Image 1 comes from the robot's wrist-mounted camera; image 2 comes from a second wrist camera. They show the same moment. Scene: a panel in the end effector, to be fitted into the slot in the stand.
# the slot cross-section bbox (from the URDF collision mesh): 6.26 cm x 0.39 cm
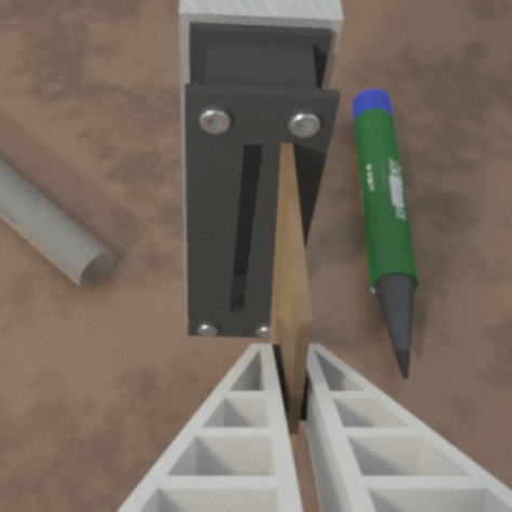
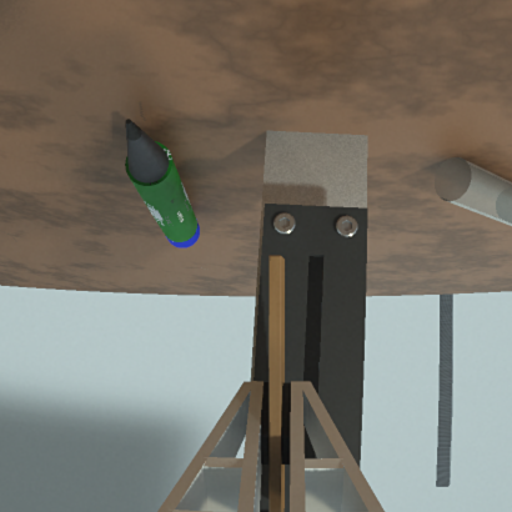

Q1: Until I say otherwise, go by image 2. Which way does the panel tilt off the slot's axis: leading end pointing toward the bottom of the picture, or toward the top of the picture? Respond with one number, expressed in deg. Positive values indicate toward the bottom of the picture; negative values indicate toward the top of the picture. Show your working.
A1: Leading end at (280,385)
30 mm back along its center line: (276,412)
If it were straight, that would be at (277,383)
The difference has a component of 29.2 px toward the bottom of the picture
At about 5.08 px/mm, that's 29.2 / 5.08 = 5.7 mm
Its rear end leans asin(5.7 / 30) = 11° that way, so its leading end points toward the top of the picture
=> -11
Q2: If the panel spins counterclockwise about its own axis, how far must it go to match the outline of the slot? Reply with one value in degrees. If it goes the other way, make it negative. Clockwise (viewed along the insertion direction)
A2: -3
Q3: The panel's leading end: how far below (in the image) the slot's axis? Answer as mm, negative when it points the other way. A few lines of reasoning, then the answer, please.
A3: Leading end at (280,385), slot at (311,376)
Gap along the axis ≈ 5.9 mm
Pushed straight in, it lands at (280,385)
Its miss has a component of 8.9 px toward the bottom of the picture
Scale that way ≈ 3.97 px/mm
Offset = 8.9 / 3.97 = 2.2 mm
=> 2.2
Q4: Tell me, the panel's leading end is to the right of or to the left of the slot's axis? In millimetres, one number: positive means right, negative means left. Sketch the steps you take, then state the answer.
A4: Leading end at (280,385), slot at (311,376)
Gap along the axis ≈ 5.9 mm
Pushed straight in, it lands at (280,385)
Its miss has a component of 30.9 px left
Scale that way ≈ 4.06 px/mm
Offset = 30.9 / 4.06 = 7.6 mm
=> -7.6
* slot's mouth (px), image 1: (244,243)
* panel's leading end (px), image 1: (279,259)
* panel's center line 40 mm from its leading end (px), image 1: (290,418)
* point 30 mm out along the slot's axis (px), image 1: (244,363)
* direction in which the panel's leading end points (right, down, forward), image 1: [0.00, -0.68, 0.73]
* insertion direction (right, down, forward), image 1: [0.01, -0.81, 0.58]
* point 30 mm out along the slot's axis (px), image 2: (316,372)
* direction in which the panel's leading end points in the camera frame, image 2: [0.00, 0.20, 0.98]
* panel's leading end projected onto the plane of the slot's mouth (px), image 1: (278,237)
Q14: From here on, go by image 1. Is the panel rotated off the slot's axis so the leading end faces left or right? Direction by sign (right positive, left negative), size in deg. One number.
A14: -1
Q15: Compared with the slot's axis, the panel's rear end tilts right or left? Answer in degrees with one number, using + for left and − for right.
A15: -1
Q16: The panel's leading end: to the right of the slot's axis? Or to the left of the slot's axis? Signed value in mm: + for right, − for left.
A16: 7.7
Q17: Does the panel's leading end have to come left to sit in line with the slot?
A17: yes
